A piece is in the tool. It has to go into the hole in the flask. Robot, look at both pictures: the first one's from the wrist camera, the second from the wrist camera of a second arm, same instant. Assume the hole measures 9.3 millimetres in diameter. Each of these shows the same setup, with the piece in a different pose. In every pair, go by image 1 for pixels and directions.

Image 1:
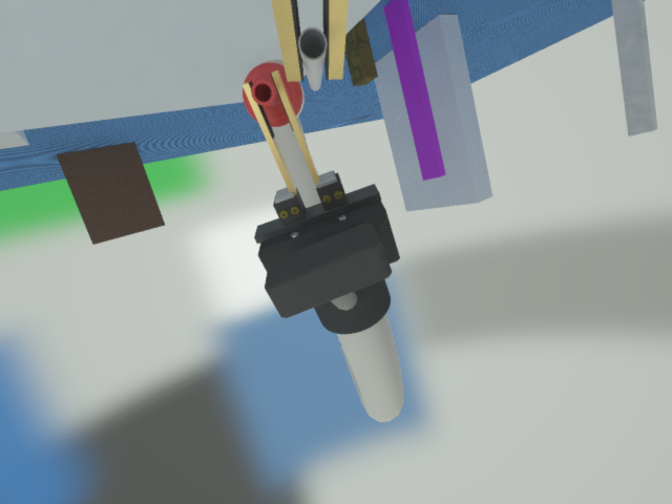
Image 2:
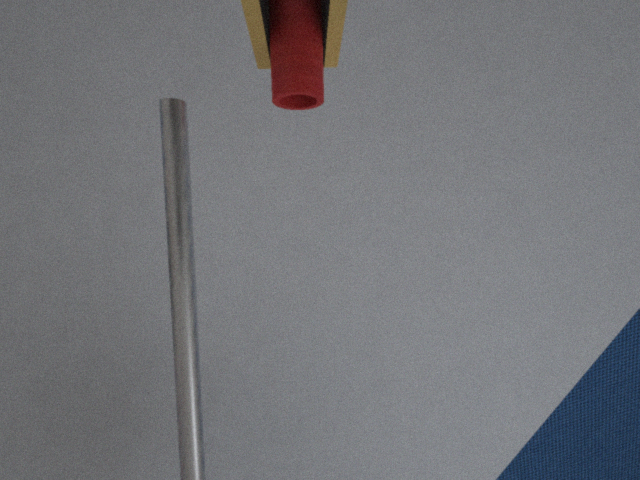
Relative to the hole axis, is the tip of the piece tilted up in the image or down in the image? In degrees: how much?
0 degrees

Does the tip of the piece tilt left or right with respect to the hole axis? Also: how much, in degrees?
0 degrees

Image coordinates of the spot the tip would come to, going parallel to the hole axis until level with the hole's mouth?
[315, 85]

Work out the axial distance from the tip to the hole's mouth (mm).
2 mm

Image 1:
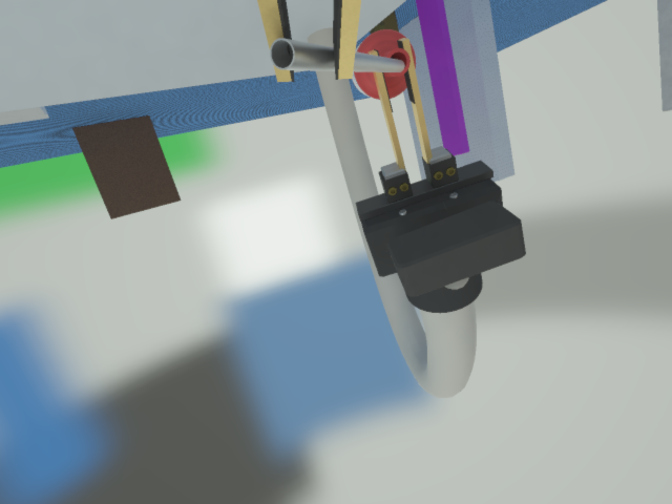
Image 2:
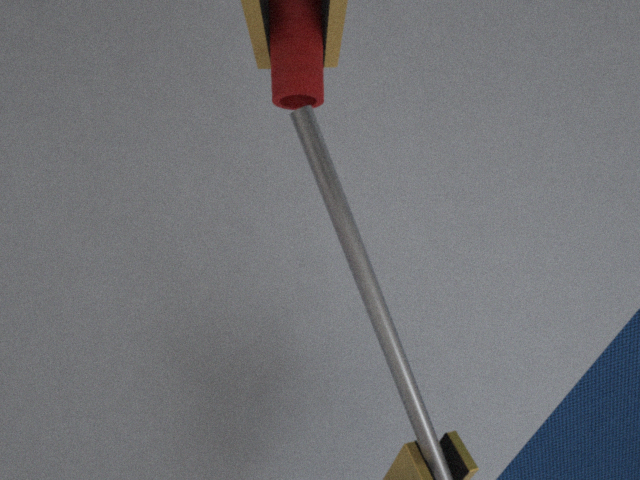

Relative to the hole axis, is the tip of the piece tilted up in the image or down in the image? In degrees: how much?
up, 1 degree

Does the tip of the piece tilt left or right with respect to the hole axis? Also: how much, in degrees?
right, 21 degrees

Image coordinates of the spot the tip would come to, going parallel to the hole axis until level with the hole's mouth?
[398, 66]

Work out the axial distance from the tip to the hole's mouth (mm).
3 mm
